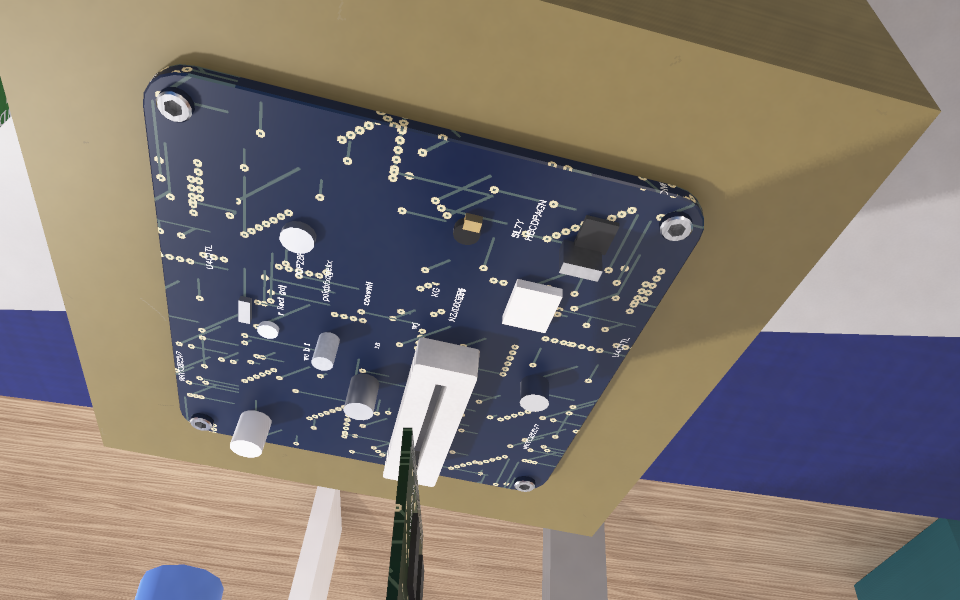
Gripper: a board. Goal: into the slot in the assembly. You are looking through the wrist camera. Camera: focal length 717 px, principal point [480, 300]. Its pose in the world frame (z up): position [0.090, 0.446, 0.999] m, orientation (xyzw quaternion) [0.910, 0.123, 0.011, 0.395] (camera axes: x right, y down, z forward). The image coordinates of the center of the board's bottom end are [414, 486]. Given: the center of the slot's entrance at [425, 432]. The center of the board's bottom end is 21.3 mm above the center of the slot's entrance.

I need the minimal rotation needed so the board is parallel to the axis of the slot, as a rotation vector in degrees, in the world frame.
[5, -3, 0]
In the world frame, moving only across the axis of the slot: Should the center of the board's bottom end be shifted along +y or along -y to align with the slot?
-y
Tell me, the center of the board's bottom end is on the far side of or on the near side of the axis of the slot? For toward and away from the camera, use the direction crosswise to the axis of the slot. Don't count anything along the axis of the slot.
Near side
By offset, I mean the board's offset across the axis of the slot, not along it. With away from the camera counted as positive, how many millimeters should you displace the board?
14.5 mm
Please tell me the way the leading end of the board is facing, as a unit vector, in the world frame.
[-0.06, -0.09, -0.99]
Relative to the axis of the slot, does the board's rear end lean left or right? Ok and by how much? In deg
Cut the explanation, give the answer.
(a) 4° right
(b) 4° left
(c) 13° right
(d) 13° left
a
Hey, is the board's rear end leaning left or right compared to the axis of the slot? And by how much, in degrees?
Right, 4°
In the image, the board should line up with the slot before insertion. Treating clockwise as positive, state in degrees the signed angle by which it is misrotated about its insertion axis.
-14°
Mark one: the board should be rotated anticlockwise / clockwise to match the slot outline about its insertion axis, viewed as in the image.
clockwise
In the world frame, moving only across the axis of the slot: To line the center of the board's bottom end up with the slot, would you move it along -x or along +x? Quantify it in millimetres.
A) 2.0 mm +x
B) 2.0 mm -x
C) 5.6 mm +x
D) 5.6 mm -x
A
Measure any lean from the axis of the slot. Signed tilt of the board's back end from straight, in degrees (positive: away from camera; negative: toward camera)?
-5°
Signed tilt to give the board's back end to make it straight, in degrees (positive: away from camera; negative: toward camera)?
+5°
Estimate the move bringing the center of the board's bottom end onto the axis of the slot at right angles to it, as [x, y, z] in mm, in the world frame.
[2.0, -14.4, 0.0]
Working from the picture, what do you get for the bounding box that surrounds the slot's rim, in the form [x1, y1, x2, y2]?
[406, 384, 447, 473]
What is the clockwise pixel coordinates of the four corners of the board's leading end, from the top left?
[403, 426], [412, 426], [423, 536], [415, 536]
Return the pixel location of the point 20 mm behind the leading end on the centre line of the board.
[406, 589]
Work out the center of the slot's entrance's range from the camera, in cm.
16.3 cm
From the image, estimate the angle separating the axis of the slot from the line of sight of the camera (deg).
58°
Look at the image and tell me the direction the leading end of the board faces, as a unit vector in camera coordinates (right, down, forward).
[0.00, -0.67, 0.74]
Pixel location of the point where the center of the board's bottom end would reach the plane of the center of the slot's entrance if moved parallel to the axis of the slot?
[428, 394]
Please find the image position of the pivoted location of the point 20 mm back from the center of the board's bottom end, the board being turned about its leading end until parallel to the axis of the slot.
[397, 593]
